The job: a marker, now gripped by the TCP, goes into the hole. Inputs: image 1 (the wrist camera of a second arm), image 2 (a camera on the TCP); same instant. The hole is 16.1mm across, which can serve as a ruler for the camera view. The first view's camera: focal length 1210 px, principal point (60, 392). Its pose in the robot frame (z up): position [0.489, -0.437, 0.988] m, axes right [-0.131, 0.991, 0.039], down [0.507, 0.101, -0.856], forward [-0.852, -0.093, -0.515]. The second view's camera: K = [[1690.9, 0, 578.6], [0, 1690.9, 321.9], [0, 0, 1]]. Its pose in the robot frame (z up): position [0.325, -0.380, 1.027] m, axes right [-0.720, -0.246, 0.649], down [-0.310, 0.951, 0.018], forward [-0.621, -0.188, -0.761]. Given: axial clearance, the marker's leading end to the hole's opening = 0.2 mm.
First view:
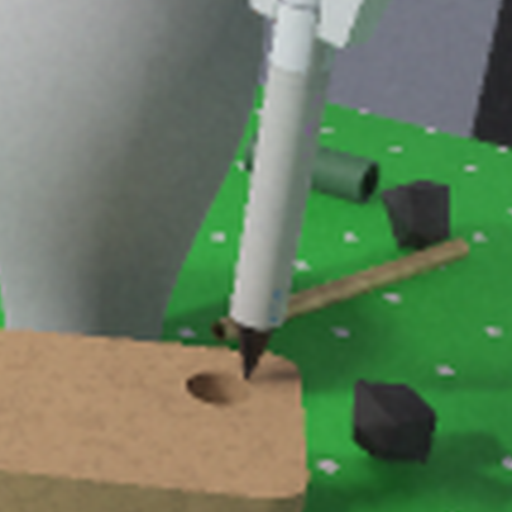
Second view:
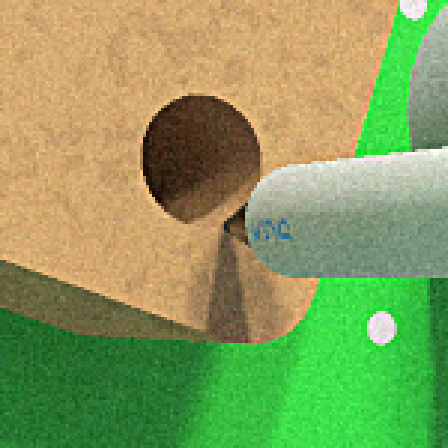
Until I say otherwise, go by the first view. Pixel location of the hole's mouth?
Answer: (219, 387)
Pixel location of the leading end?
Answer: (246, 378)
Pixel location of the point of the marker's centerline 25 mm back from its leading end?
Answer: (261, 290)
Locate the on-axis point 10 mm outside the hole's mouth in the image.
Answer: (224, 351)
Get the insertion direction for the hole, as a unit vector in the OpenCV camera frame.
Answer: [-0.04, 0.86, 0.52]
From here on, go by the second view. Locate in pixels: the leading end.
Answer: (227, 225)
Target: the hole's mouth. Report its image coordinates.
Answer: (203, 160)
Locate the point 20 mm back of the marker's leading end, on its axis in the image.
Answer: (303, 221)
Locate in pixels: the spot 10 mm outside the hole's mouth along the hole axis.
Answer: (244, 155)
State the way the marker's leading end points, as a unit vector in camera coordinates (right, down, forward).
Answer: [-0.60, -0.02, 0.80]
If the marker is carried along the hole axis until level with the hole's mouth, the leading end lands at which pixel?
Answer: (226, 225)
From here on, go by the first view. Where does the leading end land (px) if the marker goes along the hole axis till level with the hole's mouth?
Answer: (246, 379)
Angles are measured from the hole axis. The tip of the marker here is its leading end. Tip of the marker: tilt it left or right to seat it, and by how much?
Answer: Right by 2°
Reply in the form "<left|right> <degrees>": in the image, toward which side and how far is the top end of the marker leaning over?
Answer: right 2
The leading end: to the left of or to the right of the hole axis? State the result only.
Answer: right
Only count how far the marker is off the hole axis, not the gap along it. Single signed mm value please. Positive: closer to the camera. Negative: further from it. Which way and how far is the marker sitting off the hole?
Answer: -5.9
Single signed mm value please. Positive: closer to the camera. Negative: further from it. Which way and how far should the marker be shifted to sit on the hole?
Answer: 5.9
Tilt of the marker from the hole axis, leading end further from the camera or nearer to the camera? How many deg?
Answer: further, 4°
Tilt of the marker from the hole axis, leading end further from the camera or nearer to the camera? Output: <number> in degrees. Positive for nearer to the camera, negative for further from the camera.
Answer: -4
